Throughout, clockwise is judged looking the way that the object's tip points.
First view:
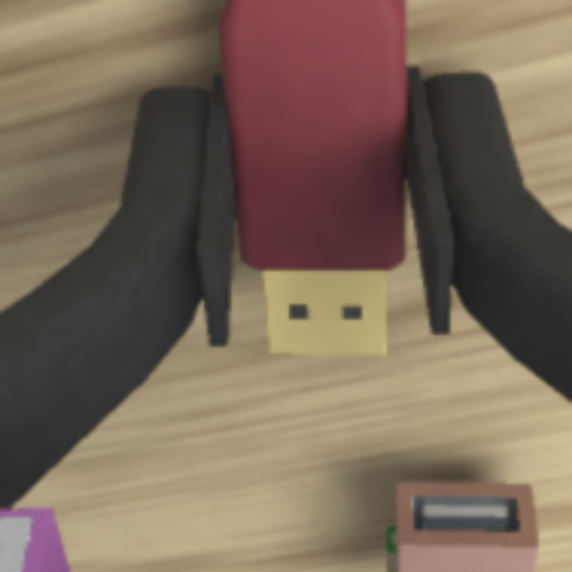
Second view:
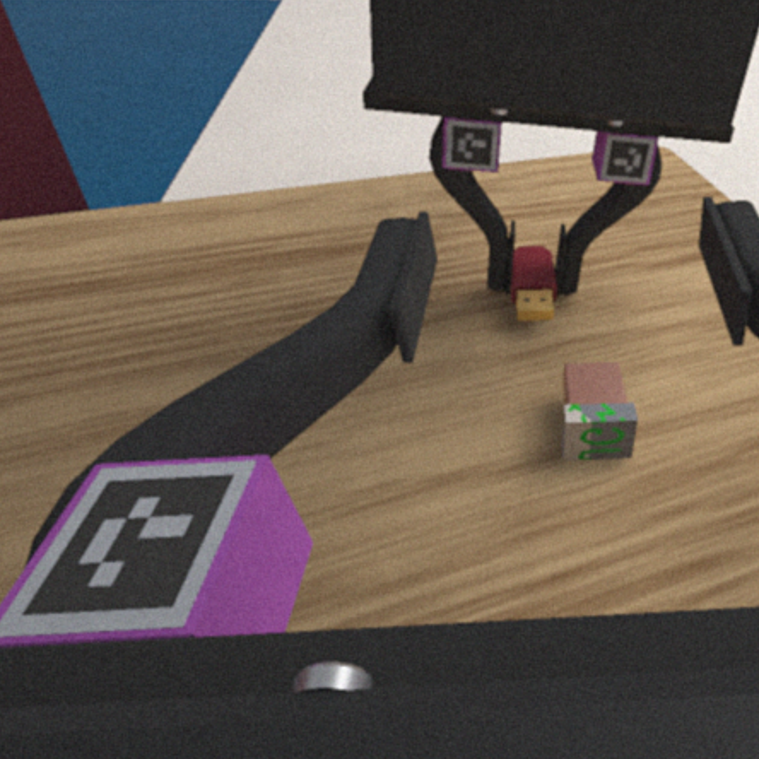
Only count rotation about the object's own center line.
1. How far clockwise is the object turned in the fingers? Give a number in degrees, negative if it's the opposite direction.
5
